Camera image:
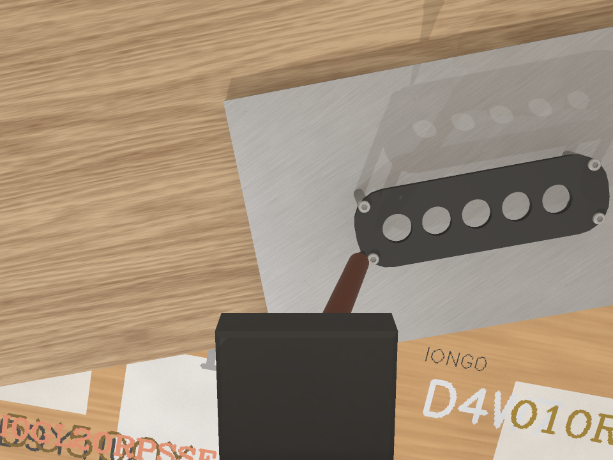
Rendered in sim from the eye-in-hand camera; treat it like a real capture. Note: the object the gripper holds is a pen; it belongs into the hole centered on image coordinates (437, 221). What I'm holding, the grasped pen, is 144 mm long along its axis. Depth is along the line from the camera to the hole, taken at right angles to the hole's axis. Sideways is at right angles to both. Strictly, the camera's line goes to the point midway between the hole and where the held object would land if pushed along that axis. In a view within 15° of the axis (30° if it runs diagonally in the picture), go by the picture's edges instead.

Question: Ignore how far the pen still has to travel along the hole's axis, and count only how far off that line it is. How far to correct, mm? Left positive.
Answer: -32.7 mm
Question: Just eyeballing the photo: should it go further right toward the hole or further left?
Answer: It should go further right.
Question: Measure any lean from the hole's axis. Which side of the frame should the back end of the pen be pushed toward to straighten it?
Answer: Right
